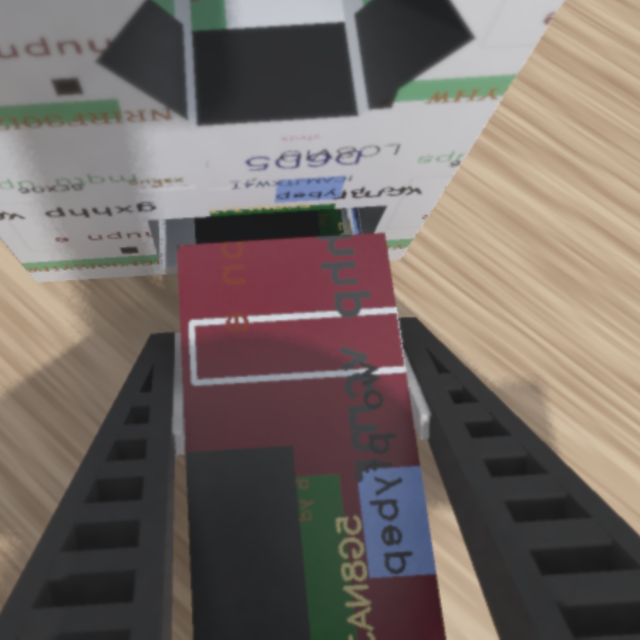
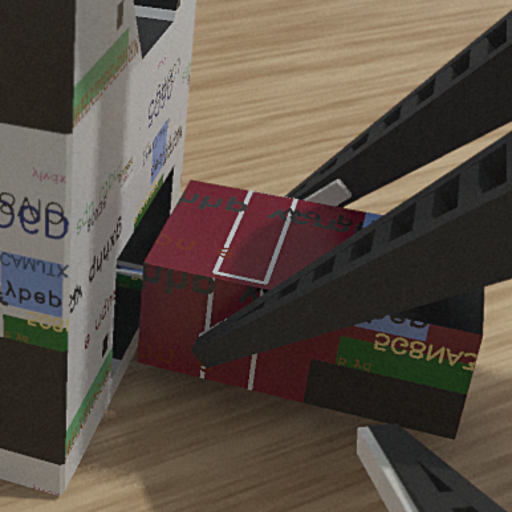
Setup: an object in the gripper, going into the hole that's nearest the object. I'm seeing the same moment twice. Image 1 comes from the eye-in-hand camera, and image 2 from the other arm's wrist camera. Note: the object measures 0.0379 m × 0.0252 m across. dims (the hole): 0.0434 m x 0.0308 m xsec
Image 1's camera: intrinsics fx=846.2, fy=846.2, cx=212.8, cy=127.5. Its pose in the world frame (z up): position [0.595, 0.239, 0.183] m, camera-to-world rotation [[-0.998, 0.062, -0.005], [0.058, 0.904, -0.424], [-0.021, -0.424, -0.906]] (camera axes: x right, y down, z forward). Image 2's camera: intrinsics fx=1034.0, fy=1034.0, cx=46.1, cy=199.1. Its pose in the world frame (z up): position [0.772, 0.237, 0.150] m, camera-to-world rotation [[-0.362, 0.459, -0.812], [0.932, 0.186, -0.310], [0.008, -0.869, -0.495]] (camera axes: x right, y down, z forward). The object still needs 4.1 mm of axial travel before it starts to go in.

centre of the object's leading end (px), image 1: [277, 258]
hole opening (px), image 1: [264, 238]
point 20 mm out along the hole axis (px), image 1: [273, 341]
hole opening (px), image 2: [143, 268]
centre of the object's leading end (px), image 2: [164, 267]
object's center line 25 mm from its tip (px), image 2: [277, 291]
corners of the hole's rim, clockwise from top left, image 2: [174, 164], [165, 275], [110, 381], [116, 259]
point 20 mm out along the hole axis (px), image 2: [233, 287]
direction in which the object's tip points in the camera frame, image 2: [-0.93, -0.19, 0.31]
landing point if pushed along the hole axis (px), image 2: [146, 263]
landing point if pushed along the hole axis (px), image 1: [275, 238]
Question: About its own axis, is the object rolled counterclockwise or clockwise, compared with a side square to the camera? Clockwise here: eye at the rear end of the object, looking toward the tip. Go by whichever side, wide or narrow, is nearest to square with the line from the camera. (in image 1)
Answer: clockwise
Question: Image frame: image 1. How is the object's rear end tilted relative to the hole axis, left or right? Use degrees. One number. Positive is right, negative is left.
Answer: 0
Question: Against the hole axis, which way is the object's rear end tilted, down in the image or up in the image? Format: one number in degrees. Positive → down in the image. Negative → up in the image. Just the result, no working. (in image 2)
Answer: 0
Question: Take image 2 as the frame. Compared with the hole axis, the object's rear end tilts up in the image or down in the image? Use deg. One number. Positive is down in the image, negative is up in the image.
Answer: 0
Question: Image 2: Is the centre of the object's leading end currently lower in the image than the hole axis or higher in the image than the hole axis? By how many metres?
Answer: 0.0012 m higher
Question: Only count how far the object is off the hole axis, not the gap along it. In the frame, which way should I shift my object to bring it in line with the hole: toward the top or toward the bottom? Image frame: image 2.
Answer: bottom
